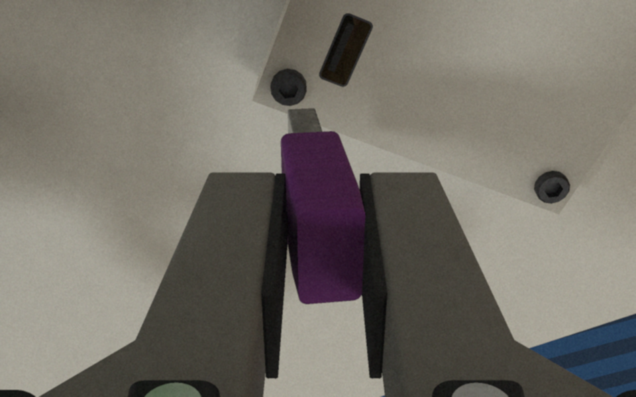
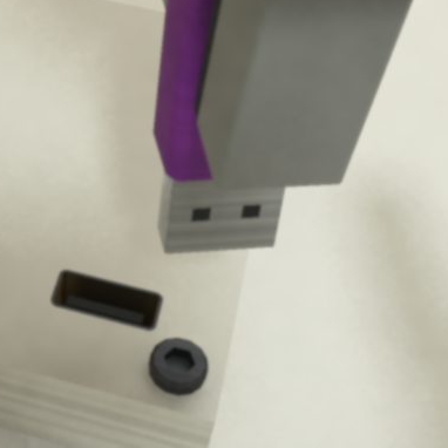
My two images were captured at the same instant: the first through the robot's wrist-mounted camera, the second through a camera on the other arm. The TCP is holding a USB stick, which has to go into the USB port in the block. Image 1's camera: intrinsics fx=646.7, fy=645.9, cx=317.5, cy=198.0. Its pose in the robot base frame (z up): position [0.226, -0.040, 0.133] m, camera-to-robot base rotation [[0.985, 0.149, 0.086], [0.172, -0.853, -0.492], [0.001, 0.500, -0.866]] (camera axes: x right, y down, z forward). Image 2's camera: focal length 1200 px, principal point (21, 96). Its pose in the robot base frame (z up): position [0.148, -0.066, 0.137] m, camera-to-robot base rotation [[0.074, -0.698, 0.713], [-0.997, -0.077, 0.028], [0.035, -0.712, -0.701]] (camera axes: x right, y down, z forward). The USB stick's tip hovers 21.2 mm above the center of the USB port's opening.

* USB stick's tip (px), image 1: (301, 142)
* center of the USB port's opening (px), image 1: (345, 51)
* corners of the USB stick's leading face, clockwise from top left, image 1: (287, 108), (315, 107), (315, 173), (289, 175)
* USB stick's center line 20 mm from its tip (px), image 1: (316, 201)
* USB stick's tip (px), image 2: (215, 237)
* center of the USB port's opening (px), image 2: (106, 299)
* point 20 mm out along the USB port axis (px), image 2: (122, 194)
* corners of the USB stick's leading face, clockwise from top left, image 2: (156, 226), (263, 219), (274, 248), (164, 255)
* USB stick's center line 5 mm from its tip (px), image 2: (220, 203)
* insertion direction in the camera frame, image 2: [-0.04, 0.71, 0.70]
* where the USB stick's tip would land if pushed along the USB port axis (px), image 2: (188, 348)
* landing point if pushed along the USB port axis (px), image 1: (304, 95)
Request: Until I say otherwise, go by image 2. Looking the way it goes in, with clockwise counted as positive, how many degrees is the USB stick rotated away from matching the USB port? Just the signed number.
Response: -22
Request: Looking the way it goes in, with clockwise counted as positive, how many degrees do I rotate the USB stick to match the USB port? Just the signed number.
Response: +22
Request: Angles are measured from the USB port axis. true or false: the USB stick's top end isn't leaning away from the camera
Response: false
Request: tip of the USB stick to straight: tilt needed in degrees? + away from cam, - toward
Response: +7°
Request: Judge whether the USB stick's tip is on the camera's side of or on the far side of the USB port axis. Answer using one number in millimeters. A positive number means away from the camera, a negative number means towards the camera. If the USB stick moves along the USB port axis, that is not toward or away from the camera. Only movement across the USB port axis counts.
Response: -4.6
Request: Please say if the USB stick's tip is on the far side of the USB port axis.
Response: no
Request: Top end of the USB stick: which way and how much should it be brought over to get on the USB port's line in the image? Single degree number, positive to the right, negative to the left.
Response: 3°
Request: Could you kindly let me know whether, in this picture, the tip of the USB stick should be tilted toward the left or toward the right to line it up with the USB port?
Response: The tip should be tilted toward the left.
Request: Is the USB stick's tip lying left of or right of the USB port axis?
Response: right
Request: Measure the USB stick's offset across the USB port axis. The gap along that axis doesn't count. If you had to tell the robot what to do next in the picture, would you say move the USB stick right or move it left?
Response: I'd say move it left.
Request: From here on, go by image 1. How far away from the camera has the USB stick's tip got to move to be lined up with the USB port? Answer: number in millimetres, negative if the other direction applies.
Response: -8.6
